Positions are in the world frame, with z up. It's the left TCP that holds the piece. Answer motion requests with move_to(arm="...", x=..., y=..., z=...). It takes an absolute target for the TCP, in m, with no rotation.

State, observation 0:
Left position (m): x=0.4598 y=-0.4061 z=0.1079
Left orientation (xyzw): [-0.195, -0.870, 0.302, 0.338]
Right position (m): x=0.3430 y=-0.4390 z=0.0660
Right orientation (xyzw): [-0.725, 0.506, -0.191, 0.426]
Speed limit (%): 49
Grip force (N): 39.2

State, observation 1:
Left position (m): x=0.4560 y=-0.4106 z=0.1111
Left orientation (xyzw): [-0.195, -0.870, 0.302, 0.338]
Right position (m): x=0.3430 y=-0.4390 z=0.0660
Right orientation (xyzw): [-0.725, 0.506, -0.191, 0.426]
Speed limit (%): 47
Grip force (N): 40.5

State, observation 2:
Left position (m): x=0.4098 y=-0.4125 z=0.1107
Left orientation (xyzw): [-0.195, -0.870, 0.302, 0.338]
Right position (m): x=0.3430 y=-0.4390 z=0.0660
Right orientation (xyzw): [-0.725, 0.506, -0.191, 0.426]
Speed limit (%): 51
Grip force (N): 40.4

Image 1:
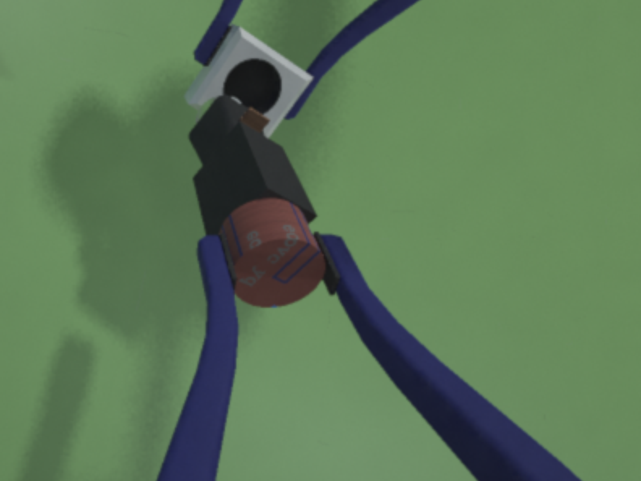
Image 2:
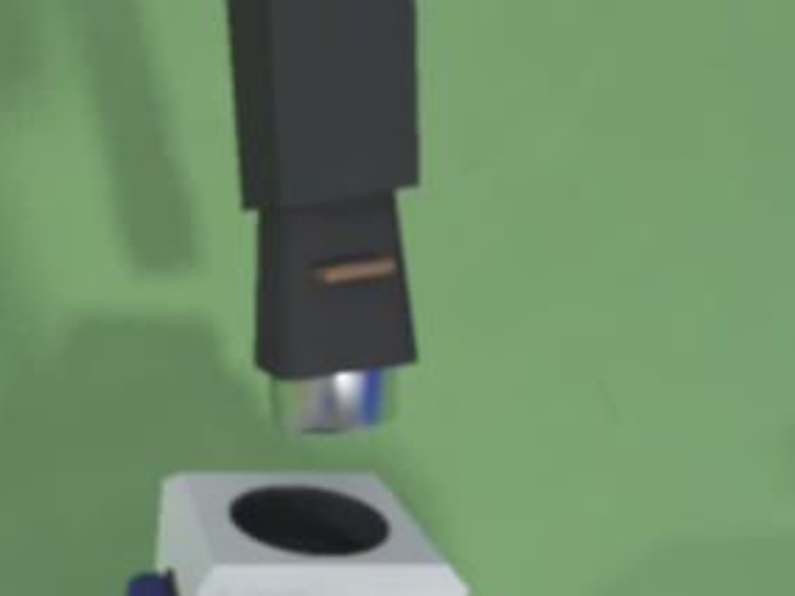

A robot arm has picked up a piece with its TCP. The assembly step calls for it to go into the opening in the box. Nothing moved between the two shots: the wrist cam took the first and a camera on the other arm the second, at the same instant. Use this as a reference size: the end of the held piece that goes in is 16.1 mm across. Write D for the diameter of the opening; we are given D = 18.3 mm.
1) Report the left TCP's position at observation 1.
x=0.4560 y=-0.4106 z=0.1111
